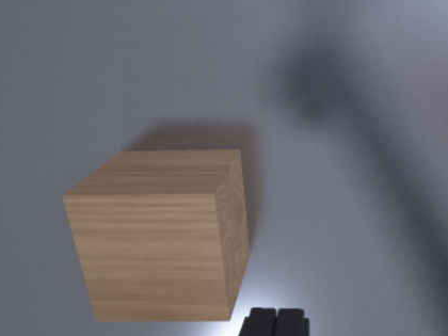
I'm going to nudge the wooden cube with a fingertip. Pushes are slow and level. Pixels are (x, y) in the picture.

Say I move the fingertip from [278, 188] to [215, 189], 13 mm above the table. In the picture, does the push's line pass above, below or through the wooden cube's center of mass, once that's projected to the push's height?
Above it

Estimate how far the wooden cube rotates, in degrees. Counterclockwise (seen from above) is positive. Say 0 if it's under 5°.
9
